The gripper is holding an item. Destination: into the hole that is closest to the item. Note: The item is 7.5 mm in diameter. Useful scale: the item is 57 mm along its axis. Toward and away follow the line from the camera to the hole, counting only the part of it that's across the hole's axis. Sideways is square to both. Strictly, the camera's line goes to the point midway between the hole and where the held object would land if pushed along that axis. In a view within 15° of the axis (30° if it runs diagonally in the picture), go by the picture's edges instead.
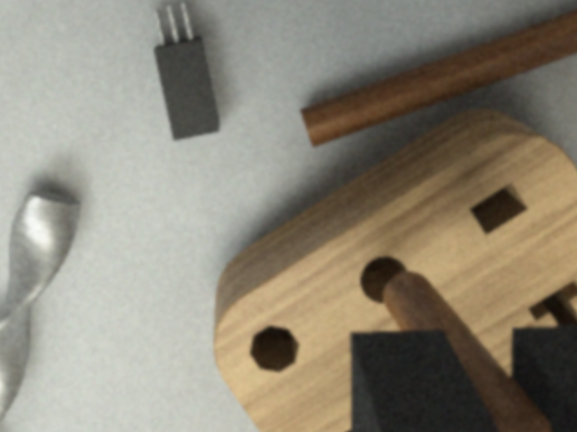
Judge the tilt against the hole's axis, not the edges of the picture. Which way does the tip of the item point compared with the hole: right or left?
Left

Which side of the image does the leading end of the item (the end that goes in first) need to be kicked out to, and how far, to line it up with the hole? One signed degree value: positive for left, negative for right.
-3.2°

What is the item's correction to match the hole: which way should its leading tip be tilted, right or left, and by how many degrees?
Right, 3.2 degrees

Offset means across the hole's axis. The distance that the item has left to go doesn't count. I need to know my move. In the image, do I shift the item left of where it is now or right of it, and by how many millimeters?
Left of it, 2 mm

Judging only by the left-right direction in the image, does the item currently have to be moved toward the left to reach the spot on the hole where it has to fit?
Yes

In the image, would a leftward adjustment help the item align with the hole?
Yes

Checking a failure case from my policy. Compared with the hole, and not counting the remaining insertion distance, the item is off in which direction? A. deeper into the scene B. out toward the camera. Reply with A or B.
B

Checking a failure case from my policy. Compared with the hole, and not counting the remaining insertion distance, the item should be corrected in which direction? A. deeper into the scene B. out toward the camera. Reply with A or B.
A
